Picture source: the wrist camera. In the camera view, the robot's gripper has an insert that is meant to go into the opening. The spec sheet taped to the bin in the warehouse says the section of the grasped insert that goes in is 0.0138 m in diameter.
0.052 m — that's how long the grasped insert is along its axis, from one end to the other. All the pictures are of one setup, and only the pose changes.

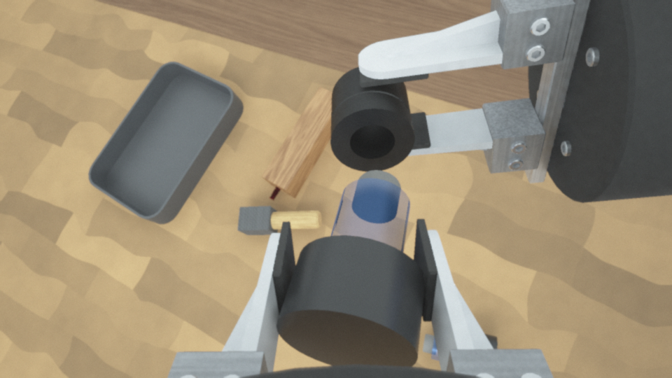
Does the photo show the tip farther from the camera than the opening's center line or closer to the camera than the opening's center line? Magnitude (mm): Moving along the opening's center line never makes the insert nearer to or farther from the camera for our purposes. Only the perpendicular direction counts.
9 mm farther

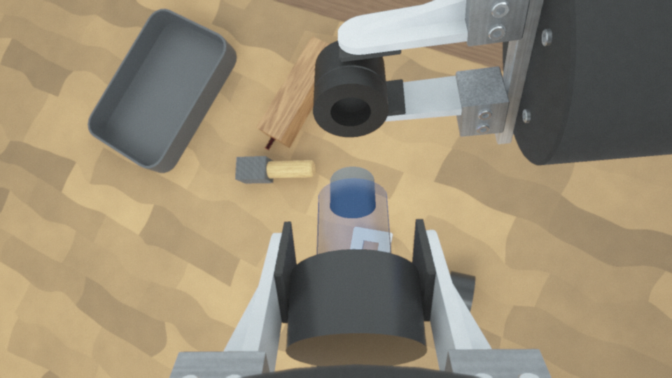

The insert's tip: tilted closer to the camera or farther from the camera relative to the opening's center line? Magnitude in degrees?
0 deg

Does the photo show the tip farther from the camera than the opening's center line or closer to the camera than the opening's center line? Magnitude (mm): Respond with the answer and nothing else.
0 mm

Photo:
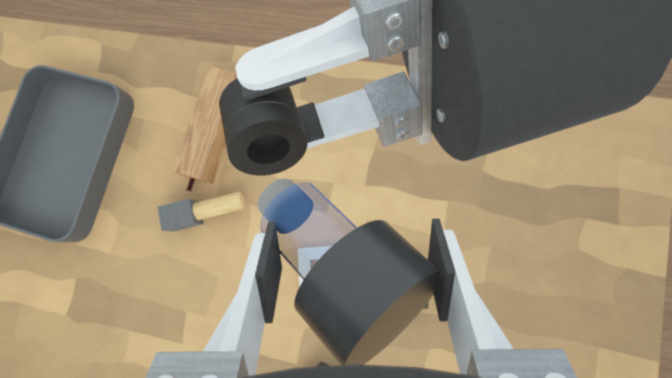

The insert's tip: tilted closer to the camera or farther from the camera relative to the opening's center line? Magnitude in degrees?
1 deg farther

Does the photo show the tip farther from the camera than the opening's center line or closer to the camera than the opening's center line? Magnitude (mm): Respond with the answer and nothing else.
1 mm farther

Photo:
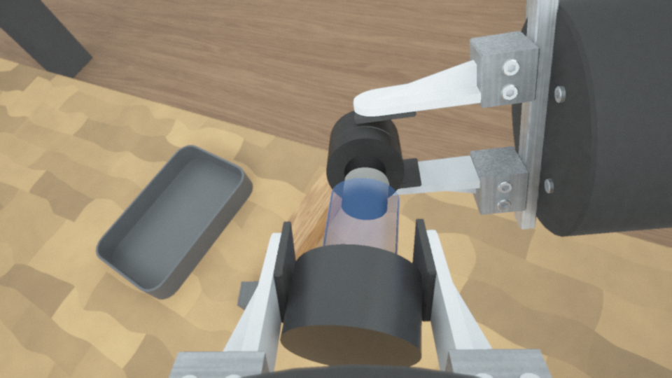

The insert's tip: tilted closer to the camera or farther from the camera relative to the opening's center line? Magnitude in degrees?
19 deg closer

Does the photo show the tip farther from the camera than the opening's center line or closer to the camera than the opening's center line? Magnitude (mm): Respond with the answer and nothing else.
4 mm closer

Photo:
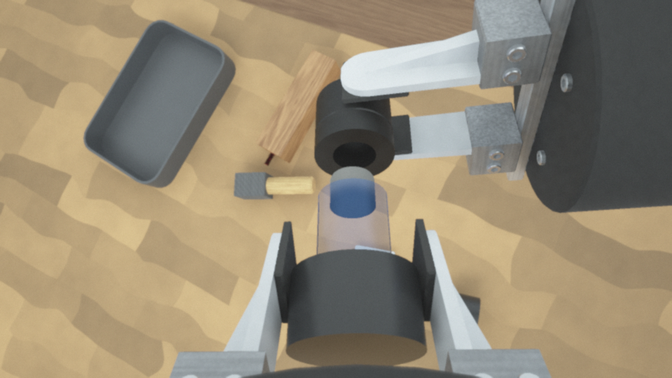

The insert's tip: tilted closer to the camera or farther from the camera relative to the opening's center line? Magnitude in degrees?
0 deg

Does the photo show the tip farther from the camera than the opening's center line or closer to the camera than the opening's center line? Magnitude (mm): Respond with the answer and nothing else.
1 mm closer

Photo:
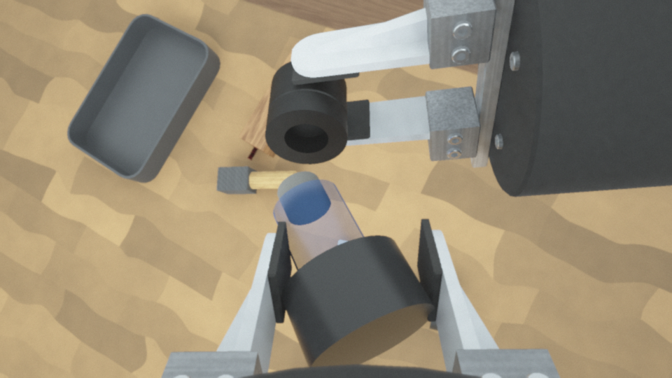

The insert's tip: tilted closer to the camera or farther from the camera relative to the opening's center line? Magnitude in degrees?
4 deg farther

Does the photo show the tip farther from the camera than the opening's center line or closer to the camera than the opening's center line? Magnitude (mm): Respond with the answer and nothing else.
5 mm farther

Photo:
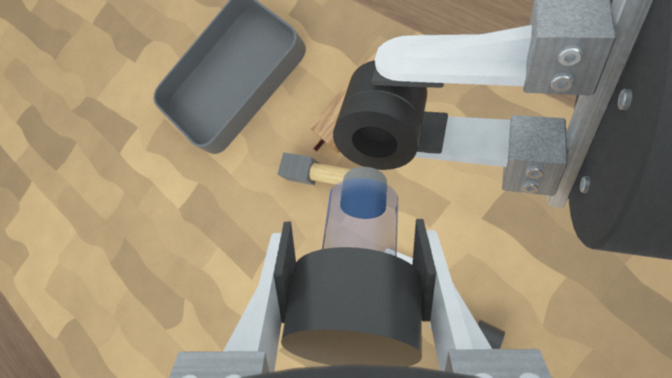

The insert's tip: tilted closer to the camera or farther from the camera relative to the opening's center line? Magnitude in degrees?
1 deg farther

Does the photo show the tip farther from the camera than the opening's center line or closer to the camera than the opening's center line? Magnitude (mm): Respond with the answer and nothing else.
8 mm farther
